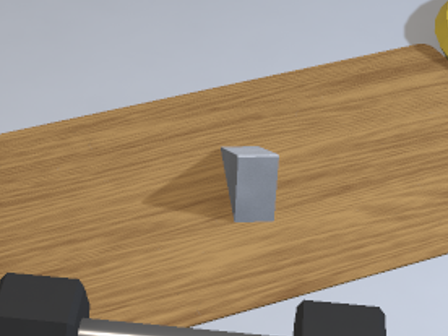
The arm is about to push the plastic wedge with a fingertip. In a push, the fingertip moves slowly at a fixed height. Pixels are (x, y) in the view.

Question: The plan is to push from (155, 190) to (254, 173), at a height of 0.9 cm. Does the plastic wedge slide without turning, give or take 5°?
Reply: No
